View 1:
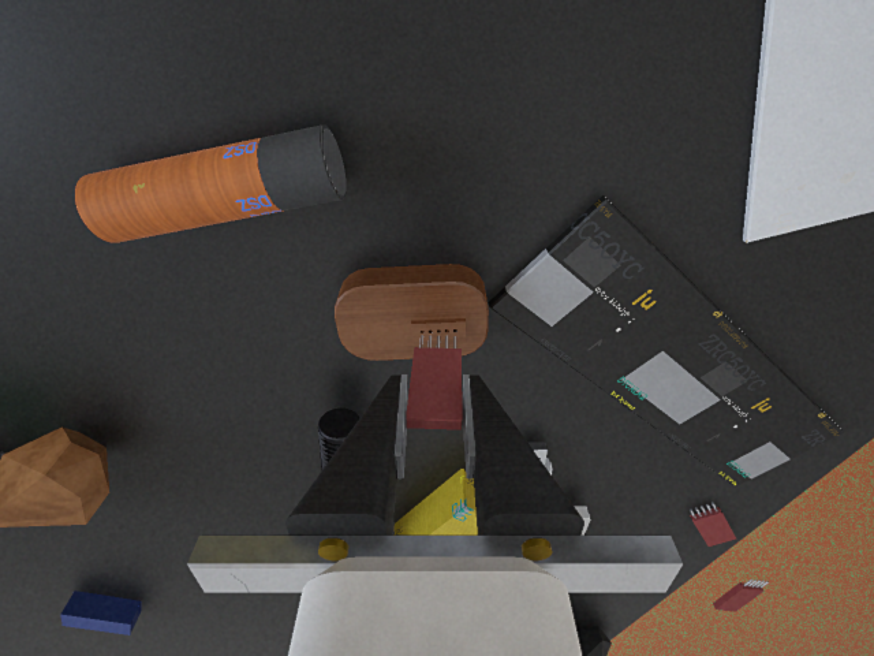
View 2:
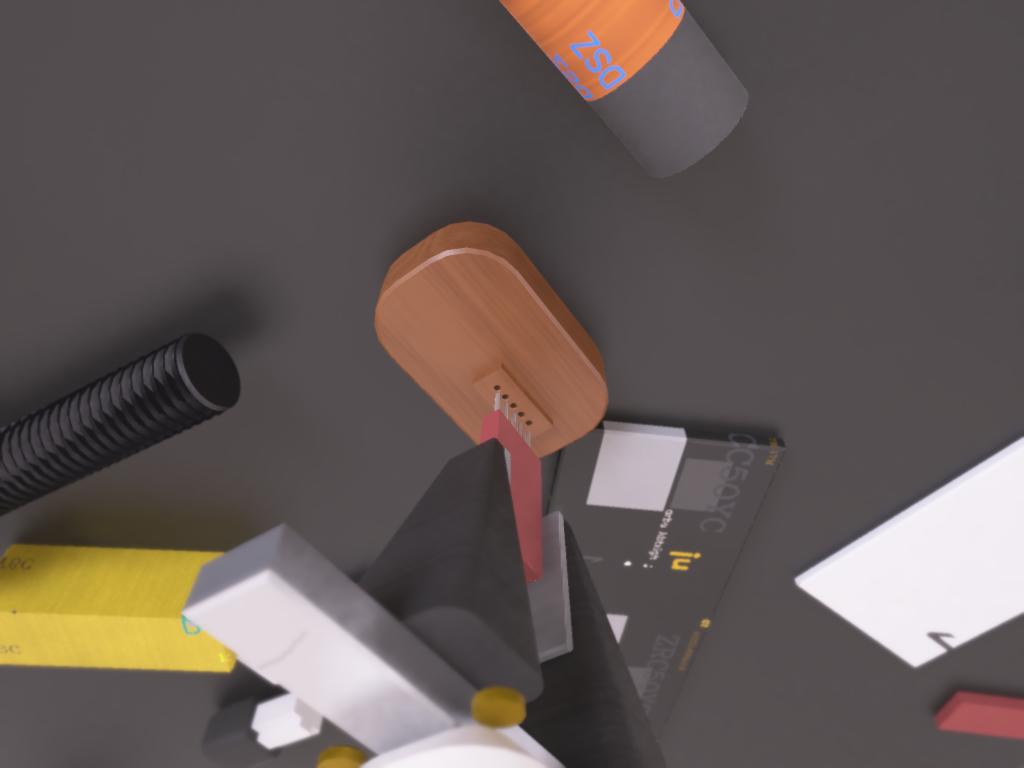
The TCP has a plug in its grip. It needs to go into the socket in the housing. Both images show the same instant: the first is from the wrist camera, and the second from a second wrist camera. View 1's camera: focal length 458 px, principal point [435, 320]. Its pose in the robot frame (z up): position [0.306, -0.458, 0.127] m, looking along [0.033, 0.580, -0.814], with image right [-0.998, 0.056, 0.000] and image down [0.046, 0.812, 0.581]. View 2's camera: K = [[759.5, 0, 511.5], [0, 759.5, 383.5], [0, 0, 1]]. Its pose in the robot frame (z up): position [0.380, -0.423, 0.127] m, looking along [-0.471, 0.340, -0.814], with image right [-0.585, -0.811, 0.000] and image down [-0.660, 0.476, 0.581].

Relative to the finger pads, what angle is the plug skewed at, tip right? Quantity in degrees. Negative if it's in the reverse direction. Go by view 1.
+2
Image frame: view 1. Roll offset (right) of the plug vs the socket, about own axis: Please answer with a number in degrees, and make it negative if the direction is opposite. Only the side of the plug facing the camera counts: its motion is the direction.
+3
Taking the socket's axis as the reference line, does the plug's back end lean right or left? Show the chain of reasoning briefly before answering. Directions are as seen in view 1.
Tip at [438, 336]
30 mm back along its center line: [434, 409]
If it were straight, that would be at [439, 409]
The difference has a component of 4.7 px left
At about 3.95 px/mm, that's 4.7 / 3.95 = 1.2 mm
Its back end leans asin(1.2 / 30) = 2° that way, so its tip points right
Final answer: Left
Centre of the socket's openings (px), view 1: [438, 331]
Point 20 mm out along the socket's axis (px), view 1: [439, 375]
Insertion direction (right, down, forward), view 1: [0.00, -0.58, 0.81]
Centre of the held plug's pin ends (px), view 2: [513, 414]
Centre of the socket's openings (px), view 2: [513, 406]
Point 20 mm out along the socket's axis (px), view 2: [513, 478]
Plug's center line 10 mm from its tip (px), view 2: [512, 448]
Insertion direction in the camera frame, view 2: [0.00, -0.58, 0.81]
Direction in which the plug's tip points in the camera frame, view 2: [0.02, -0.55, 0.83]
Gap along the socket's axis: 2.6 mm
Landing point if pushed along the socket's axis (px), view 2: [513, 406]
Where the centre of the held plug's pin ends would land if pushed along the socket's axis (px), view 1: [438, 331]
